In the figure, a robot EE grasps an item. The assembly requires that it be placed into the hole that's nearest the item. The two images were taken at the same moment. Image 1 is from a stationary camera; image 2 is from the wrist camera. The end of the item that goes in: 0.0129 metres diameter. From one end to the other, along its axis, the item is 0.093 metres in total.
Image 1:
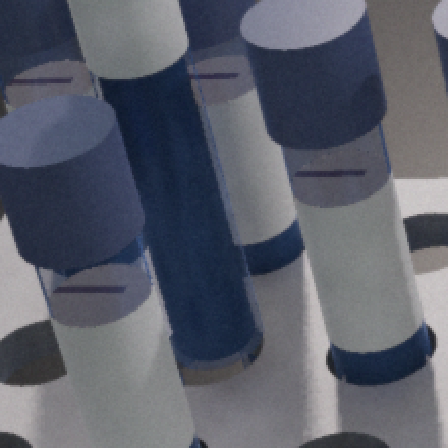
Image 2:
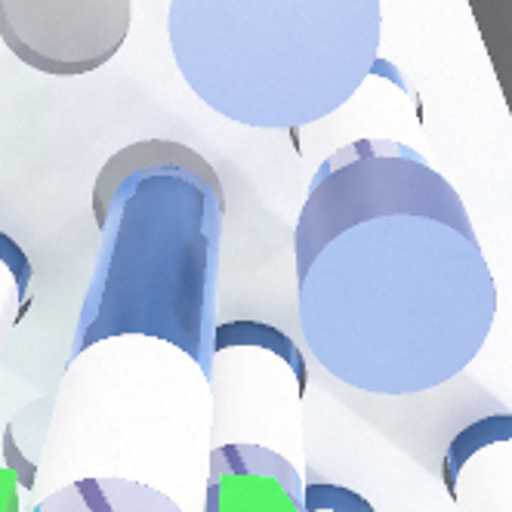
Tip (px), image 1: [218, 343]
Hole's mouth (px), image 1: [208, 351]
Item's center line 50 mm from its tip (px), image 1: [130, 26]
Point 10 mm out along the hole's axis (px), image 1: [192, 291]
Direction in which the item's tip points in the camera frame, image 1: [0.14, 0.83, 0.55]
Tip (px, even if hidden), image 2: [165, 216]
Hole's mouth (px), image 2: [158, 202]
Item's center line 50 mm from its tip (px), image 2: [131, 425]
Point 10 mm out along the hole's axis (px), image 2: [152, 233]
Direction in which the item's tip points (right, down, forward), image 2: [-0.01, -0.41, 0.91]
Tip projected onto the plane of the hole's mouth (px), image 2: [166, 212]
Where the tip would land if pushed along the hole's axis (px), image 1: [219, 349]
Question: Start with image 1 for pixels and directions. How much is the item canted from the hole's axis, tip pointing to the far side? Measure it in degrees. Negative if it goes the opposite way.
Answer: 0
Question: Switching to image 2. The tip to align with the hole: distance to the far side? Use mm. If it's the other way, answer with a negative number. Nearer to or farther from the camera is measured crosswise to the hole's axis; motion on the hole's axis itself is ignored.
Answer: -1.1
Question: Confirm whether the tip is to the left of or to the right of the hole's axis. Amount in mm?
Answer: Right, 1.1 mm
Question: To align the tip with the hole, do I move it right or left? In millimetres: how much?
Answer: Left, 1.1 mm
